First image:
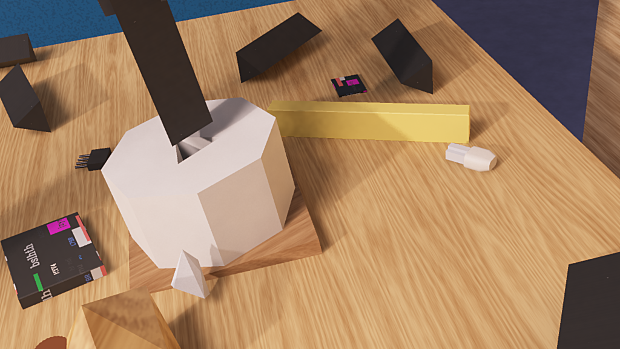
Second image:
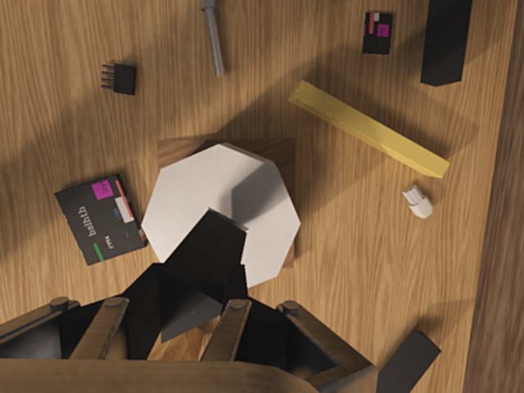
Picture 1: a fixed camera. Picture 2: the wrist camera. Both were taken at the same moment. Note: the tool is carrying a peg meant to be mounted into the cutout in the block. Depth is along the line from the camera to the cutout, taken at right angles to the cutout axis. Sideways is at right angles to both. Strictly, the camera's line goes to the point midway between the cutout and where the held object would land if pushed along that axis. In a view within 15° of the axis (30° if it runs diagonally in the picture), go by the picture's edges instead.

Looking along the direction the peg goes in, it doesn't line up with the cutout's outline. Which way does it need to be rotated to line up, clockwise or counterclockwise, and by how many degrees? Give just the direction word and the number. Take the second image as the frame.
counterclockwise 2
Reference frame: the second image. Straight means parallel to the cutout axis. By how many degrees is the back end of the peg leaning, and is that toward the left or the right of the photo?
2°, toward the left.
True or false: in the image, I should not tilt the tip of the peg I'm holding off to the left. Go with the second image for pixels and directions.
False
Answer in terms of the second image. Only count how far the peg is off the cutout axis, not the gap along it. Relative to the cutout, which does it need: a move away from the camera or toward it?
away
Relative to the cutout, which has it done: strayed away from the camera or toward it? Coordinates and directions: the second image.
toward
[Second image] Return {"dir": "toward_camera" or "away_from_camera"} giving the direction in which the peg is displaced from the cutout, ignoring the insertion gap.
{"dir": "toward_camera"}
